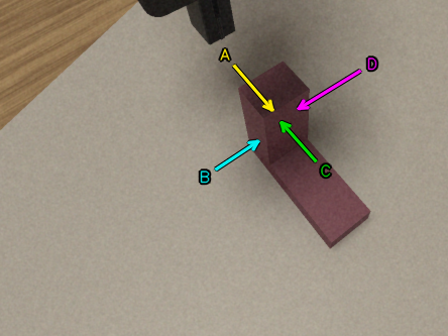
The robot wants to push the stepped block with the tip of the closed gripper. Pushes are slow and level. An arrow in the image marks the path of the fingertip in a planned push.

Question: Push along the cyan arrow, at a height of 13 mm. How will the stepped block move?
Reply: It slides, and turns clockwise by about 15° (seen from above).
